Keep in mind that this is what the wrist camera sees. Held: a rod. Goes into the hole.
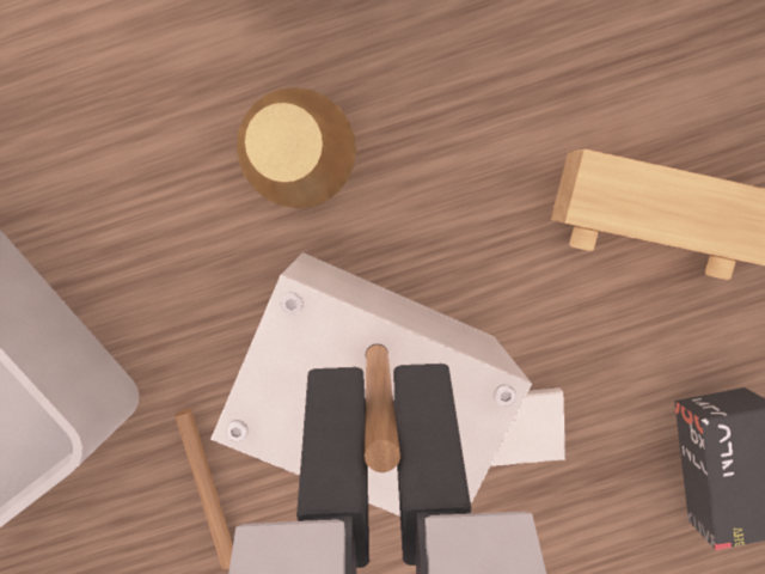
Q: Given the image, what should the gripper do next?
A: It's lined up and straight, so guide it straight in.
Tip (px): (377, 355)
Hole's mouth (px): (377, 354)
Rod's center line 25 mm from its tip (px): (378, 387)
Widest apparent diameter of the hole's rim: 23 px
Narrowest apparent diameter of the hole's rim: 23 px
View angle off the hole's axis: 16°
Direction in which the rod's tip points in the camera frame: [-0.02, -0.17, 0.99]
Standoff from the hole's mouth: 1 mm
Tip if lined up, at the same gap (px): (377, 355)
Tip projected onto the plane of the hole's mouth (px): (377, 354)
